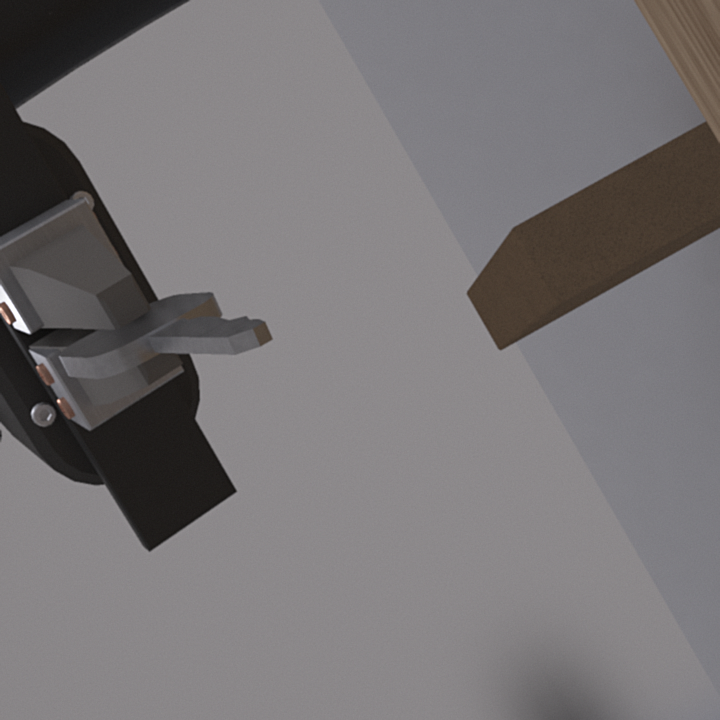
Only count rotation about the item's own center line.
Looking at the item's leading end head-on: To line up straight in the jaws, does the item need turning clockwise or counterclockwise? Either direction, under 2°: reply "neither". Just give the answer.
counterclockwise
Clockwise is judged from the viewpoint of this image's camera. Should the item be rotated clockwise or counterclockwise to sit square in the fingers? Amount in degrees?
5° counterclockwise
